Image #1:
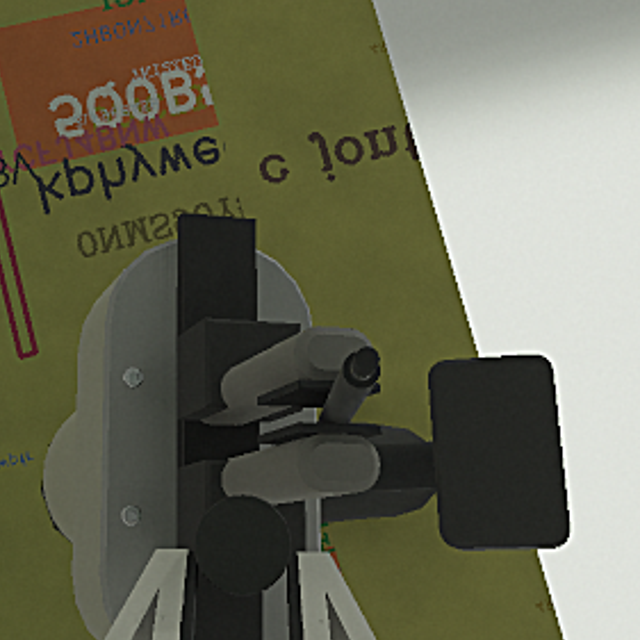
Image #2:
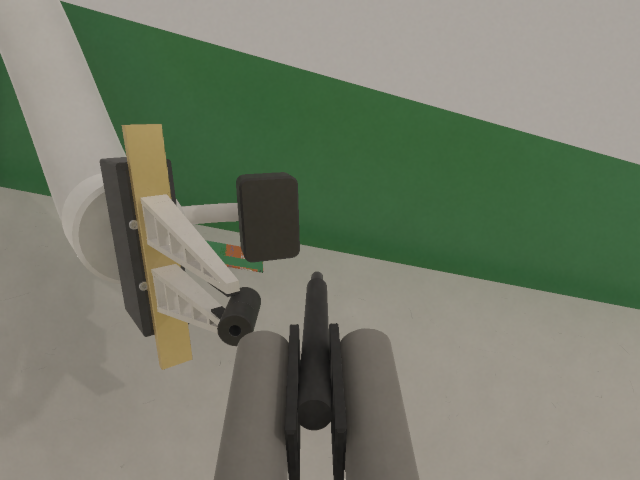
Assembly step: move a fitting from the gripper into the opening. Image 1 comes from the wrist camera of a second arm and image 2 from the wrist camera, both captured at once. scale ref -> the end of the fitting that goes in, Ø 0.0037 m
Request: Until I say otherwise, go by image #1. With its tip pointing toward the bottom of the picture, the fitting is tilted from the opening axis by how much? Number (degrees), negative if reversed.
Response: -1.2
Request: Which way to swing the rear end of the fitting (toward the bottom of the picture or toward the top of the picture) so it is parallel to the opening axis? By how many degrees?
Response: 1.2 degrees up
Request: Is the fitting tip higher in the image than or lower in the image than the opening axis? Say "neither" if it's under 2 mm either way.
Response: Higher
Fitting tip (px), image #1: (367, 358)
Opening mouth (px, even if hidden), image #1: (242, 547)
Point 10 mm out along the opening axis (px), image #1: (242, 548)
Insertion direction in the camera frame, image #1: [-0.03, -0.27, -0.96]
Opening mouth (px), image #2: (235, 330)
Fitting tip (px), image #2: (317, 276)
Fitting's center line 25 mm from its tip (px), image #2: (316, 311)
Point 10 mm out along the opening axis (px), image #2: (229, 346)
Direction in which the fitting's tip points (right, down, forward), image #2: [0.00, -0.27, 0.96]
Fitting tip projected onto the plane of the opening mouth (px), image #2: (317, 274)
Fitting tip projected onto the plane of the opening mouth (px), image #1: (368, 356)
